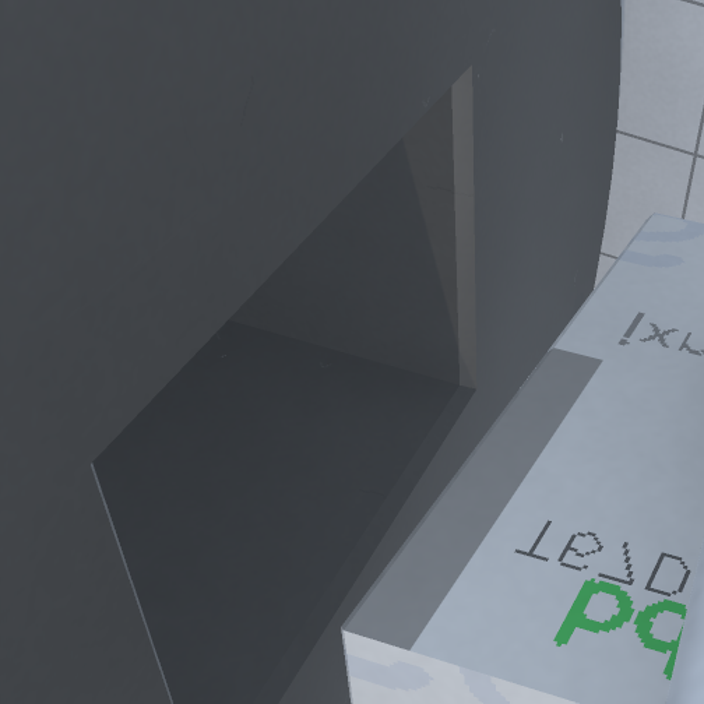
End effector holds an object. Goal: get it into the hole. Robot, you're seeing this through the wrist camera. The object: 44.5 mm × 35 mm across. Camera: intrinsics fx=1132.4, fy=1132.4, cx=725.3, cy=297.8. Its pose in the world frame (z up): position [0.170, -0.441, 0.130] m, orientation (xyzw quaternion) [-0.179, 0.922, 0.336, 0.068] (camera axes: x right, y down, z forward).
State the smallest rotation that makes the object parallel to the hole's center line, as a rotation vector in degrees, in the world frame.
[0, -2, -4]
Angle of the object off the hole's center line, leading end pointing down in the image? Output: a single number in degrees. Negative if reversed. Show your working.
Leading end at (531, 564)
10 mm back along its center line: (665, 602)
If it were straight, that would be at (666, 604)
The difference has a component of 1.8 px up in the image
At about 14.86 px/mm, that's 1.8 / 14.86 = 0.1 mm
Its rear end leans asin(0.1 / 10) = 1° that way, so its leading end points down in the image
Final answer: +1
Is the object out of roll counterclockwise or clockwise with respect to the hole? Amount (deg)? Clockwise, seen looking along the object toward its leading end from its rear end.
6° clockwise
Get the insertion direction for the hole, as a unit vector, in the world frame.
[0.99, 0.16, 0.00]
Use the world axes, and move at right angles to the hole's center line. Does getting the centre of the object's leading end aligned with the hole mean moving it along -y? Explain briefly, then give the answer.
Move down in the image ≈ -6.9 mm, along [-0.10, 0.60, 0.80]
Move farther from the camera ≈ 8.1 mm, along [-0.13, 0.78, -0.61]
y: -6.9 × 0.6 + 8.1 × 0.78 = 2.2 mm
Final answer: no
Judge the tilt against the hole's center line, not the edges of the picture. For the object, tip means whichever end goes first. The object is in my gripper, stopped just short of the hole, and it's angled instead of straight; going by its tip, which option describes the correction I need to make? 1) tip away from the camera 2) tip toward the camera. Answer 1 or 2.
2
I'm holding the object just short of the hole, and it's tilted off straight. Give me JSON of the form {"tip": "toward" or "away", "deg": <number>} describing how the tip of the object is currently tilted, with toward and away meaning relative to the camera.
{"tip": "away", "deg": 4}
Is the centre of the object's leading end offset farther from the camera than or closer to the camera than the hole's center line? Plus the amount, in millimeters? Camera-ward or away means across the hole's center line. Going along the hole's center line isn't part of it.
8.1 mm closer
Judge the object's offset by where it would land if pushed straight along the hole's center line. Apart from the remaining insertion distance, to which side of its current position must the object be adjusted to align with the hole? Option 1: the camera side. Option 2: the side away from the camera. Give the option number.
2
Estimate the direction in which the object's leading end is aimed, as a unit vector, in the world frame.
[0.97, 0.23, -0.04]
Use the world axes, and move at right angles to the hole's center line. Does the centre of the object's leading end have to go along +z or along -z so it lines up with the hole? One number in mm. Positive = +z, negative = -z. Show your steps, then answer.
Move down in the image ≈ -6.9 mm, along [-0.10, 0.60, 0.80]
Move farther from the camera ≈ 8.1 mm, along [-0.13, 0.78, -0.61]
z: -6.9 × 0.8 + 8.1 × -0.61 = -10.5 mm
Final answer: -10.5
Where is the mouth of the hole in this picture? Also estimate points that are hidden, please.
(349, 413)
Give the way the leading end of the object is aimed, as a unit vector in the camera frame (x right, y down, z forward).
[-0.96, -0.22, 0.18]
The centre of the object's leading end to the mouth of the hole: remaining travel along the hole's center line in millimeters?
19.9 mm
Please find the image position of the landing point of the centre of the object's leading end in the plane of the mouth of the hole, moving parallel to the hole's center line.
(275, 487)
